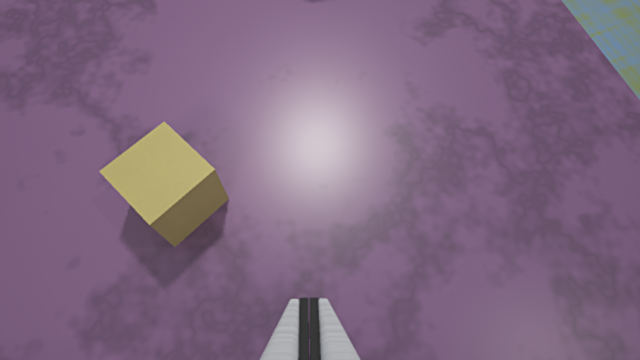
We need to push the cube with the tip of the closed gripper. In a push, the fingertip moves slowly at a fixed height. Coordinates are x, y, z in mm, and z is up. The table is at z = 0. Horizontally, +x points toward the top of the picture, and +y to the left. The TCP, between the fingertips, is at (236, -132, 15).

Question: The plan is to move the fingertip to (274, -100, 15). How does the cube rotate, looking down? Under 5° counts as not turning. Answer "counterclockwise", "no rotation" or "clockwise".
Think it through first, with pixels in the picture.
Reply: The push goes from (309, 324) to (198, 186).
In the picture, it goes mostly up.
The center of mass is at (169, 186). Projected to the push's height, it's at (165, 181).
The push's line passes right of the center of mass.
Pushing up, right of the center of mass, turns it counterclockwise.
Answer: counterclockwise

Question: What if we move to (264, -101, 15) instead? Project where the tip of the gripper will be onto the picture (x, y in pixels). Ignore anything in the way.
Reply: (197, 218)

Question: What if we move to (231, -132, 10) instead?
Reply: (308, 348)
